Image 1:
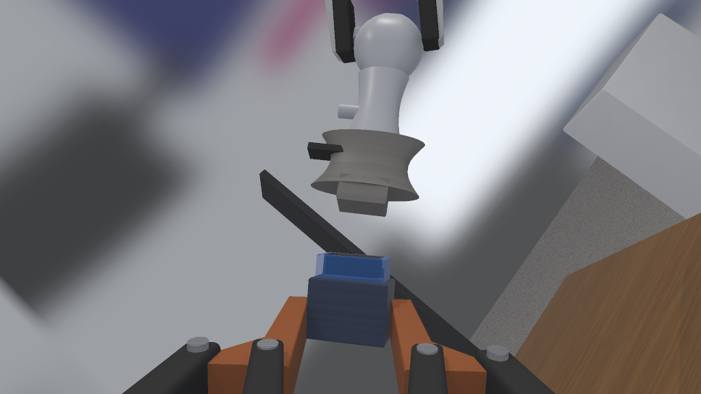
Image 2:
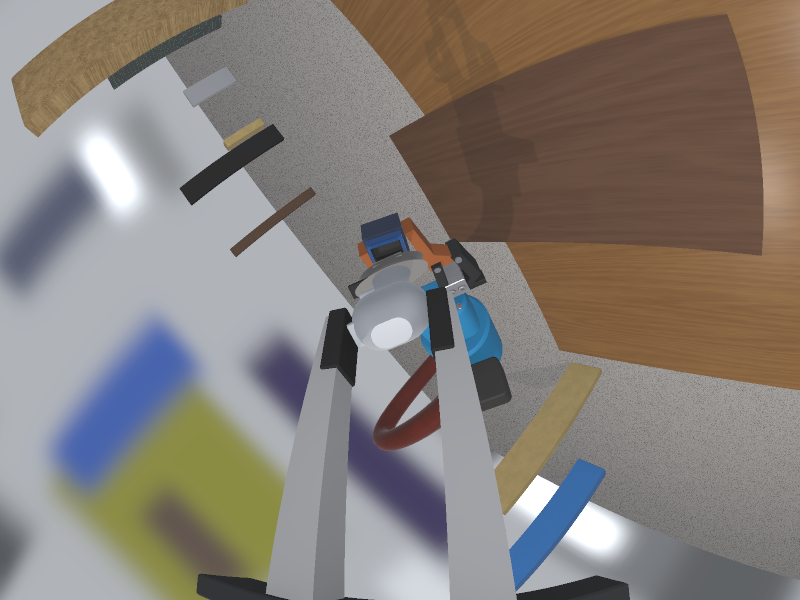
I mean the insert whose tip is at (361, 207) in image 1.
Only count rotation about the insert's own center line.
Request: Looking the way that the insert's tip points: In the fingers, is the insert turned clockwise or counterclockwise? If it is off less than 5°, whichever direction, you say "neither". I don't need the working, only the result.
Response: Counterclockwise
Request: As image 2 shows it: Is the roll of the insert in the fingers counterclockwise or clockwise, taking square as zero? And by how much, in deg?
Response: 9° counterclockwise
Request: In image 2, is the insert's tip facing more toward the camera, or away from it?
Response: Away
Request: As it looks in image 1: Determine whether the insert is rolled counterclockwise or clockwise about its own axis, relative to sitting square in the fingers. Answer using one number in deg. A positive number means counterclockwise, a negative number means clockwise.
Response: -9
